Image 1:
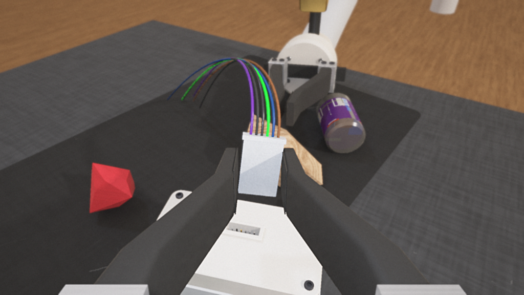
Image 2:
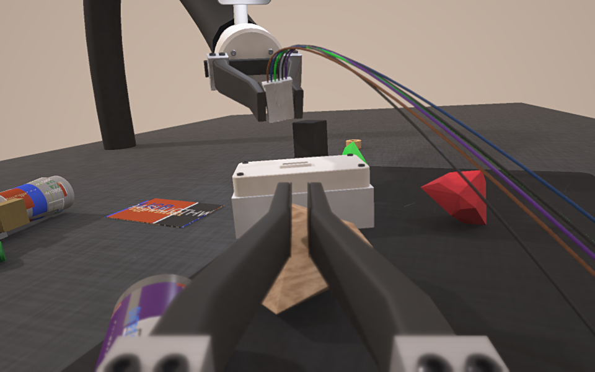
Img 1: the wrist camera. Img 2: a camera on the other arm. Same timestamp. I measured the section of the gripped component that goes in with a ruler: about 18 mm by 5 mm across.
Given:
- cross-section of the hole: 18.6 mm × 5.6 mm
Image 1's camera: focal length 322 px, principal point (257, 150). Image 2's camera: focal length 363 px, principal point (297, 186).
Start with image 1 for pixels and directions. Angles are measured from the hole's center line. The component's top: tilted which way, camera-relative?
Away from the camera.
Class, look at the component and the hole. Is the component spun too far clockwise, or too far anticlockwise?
anticlockwise
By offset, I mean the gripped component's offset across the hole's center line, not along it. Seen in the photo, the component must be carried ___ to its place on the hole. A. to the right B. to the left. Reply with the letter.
B
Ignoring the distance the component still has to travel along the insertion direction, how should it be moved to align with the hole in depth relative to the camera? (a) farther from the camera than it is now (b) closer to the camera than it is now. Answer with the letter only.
a
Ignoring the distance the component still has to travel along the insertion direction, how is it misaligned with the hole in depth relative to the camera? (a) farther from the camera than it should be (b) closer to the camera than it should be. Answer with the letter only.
b
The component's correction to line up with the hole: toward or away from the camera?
Away
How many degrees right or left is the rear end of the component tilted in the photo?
7° right.
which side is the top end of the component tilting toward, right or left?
right
